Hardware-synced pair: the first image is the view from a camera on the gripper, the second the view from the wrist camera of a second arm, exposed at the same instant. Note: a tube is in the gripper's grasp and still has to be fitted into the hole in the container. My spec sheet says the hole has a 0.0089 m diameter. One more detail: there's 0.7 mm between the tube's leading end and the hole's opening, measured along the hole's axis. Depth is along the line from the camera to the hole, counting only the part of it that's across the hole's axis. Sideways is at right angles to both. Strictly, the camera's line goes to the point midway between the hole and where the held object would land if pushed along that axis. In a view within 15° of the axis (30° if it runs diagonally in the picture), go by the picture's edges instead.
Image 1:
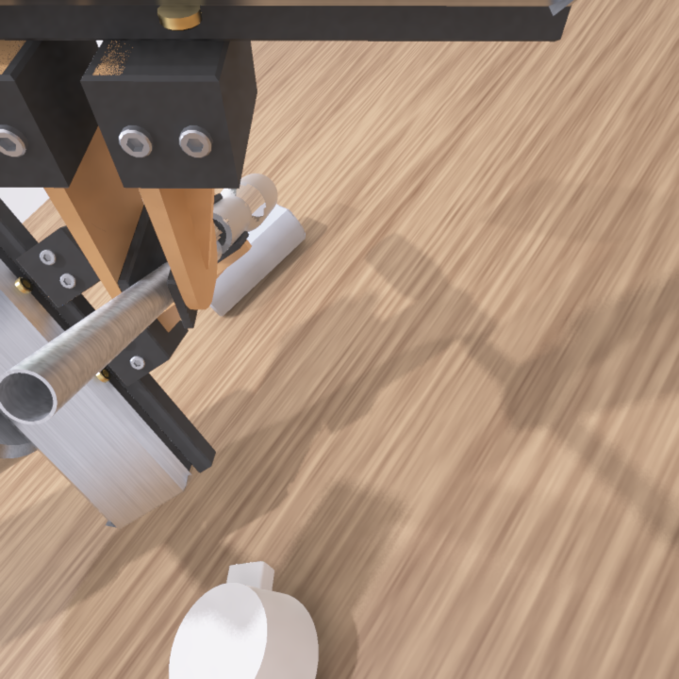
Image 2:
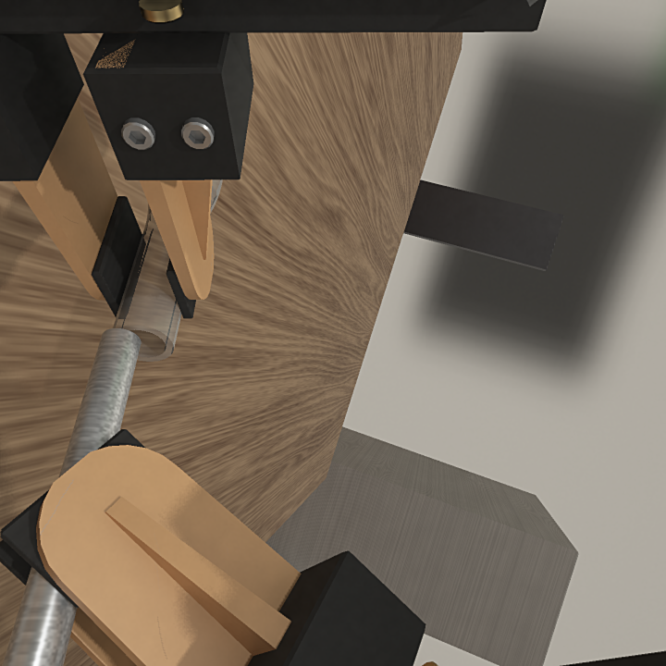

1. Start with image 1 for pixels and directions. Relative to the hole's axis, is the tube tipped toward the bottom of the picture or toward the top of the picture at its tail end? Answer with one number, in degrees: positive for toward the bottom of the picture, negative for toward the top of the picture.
-1.1

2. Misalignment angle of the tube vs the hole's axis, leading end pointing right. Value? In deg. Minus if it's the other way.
+0.9

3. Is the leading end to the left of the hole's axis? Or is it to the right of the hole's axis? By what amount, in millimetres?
0.4 mm left

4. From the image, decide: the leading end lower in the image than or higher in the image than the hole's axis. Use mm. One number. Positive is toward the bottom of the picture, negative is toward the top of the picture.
+3.9

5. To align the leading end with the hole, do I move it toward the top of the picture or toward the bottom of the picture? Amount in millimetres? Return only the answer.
3.9 mm up
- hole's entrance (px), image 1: [209, 234]
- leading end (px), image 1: [208, 250]
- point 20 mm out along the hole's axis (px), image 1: [190, 251]
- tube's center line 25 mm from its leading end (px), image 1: [181, 271]
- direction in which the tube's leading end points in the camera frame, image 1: [0.01, -0.35, 0.94]
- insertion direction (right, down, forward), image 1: [0.00, -0.37, 0.93]
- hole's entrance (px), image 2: [142, 344]
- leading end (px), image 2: [121, 339]
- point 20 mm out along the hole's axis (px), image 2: [117, 437]
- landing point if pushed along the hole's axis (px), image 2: [122, 336]
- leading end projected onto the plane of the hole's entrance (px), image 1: [209, 249]
